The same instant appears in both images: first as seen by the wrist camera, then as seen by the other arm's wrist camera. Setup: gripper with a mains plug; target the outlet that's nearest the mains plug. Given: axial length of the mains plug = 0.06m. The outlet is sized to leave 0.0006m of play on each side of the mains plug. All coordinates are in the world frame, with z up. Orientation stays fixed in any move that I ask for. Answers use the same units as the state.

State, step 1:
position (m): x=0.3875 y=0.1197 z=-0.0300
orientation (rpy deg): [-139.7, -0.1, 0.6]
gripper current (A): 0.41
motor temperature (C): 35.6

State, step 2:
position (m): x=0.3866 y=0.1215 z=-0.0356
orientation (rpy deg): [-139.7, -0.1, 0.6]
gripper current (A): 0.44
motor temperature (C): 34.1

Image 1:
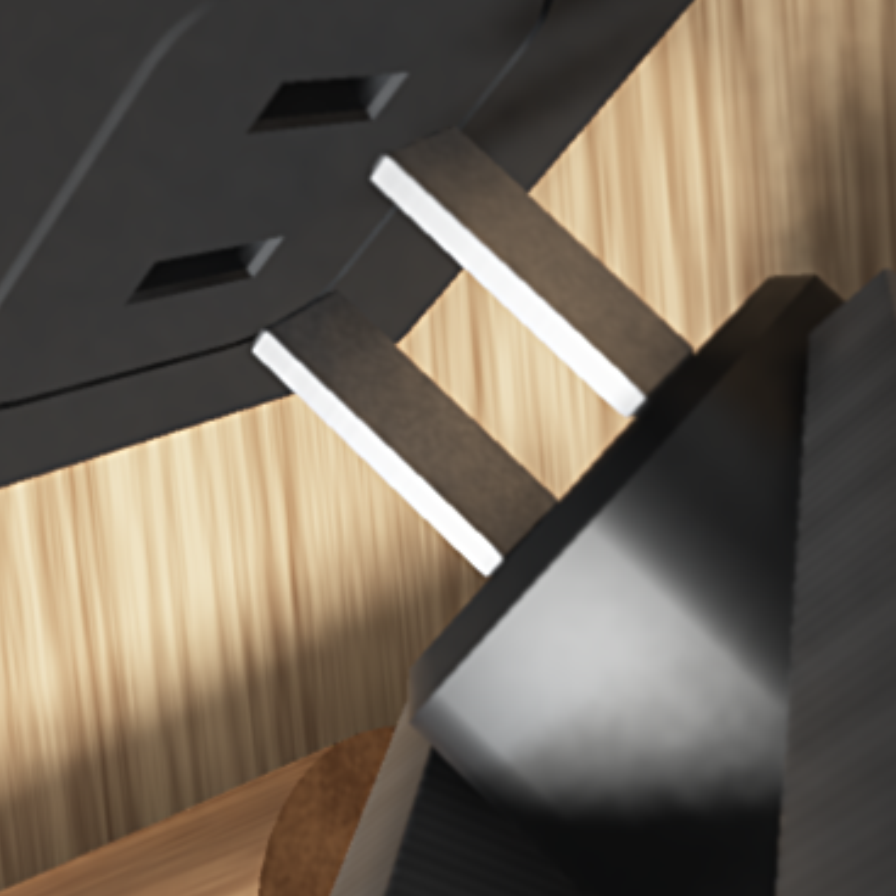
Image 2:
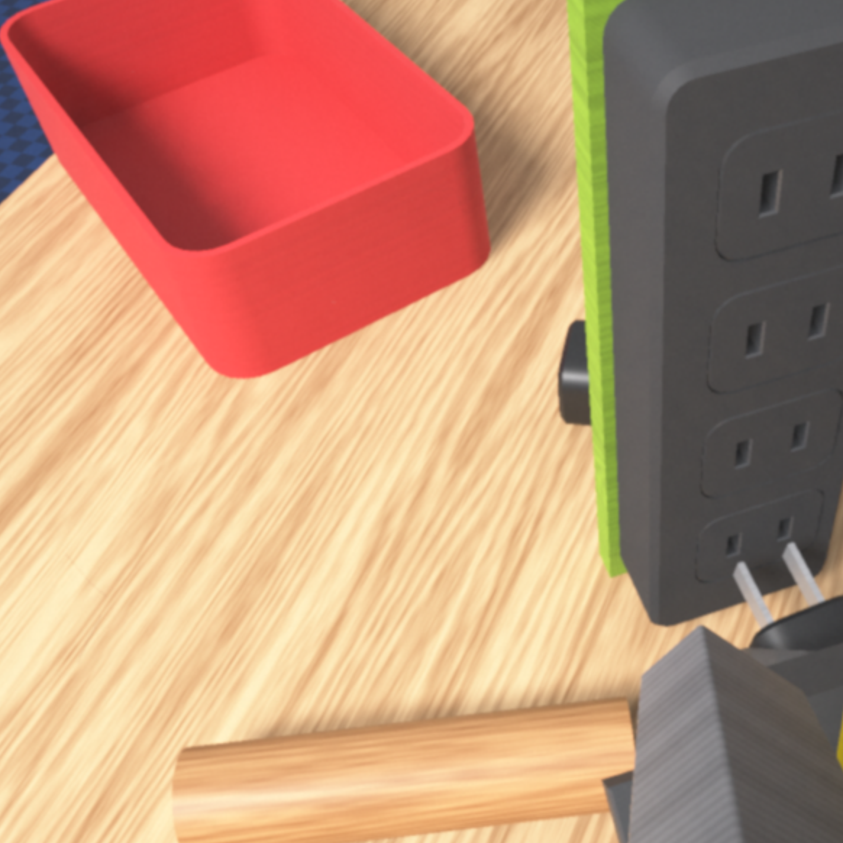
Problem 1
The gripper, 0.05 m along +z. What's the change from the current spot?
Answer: x=0.0000 y=0.0000 z=0.0500
